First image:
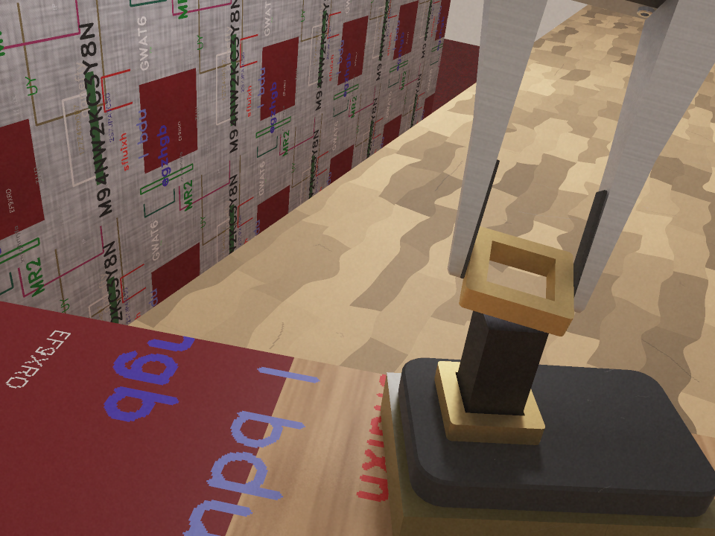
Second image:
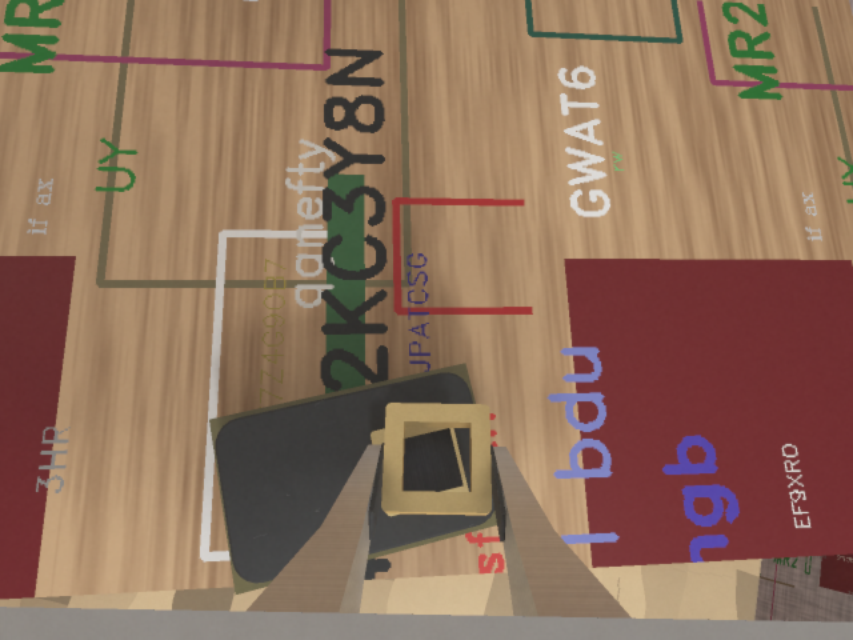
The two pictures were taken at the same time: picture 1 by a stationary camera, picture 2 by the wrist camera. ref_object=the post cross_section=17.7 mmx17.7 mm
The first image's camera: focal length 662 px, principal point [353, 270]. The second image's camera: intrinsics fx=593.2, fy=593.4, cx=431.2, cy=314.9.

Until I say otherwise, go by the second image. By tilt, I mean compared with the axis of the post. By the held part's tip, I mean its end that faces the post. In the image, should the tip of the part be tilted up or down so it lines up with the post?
up
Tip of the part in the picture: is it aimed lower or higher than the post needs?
lower
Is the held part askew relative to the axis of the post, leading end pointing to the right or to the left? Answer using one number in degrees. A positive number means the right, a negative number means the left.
6
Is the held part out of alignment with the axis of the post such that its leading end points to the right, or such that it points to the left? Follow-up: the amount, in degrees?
Right, 6 degrees
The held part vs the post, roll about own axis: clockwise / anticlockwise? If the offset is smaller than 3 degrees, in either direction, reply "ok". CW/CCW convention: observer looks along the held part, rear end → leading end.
Clockwise
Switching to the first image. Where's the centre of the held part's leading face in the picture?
[513, 288]
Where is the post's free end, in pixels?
[511, 313]
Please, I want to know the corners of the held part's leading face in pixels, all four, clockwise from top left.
[469, 243], [563, 271], [563, 338], [457, 306]
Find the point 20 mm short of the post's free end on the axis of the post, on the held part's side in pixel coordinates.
[528, 256]
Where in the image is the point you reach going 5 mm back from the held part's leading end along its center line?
[519, 275]
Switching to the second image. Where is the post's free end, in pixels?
[428, 463]
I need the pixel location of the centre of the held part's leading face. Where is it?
[437, 460]
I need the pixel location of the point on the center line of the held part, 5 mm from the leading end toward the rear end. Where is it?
[437, 457]
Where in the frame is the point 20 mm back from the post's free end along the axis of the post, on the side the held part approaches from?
[435, 462]
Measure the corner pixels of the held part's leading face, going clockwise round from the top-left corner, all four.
[387, 409], [487, 410], [489, 515], [383, 513]
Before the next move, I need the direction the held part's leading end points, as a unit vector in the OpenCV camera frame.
[0.00, 0.39, 0.92]
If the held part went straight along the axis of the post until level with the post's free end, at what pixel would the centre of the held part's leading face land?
[433, 460]
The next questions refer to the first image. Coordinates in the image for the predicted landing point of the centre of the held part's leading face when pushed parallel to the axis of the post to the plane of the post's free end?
[506, 313]
